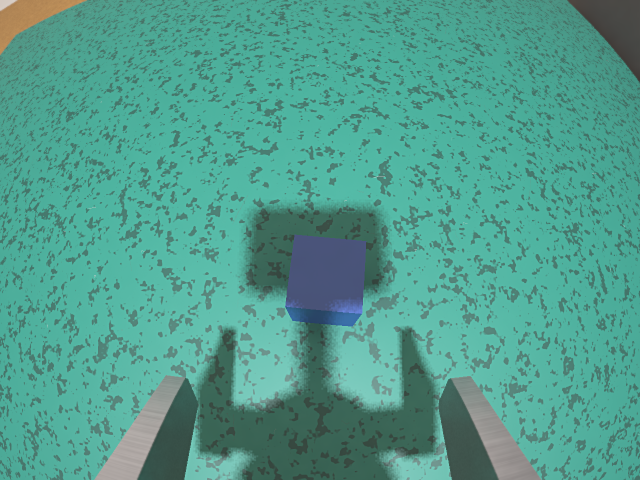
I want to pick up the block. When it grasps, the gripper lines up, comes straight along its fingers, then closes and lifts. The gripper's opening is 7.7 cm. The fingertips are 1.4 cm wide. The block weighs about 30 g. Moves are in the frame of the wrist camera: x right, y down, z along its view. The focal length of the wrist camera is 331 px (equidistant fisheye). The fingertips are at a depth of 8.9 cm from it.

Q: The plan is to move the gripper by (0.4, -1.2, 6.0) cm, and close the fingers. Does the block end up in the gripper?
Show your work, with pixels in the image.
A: Open fingertips: (244, 312) and (408, 312)
Their height above the table: 1.1 cm
Way in: clear.
The fingers overlap it by 1.2 cm from their tips.
Width at the pads: 2.9 cm
Once gripped, the pads press on it head-on.
Weight: about 30 g
Center of mass: (326, 284)
The pads can hold that.
Answer: Yes.

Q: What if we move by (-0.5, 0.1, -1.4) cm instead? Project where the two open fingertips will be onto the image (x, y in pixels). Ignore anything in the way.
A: (160, 409) and (443, 415)

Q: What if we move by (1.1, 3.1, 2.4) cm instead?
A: (247, 435) and (439, 430)
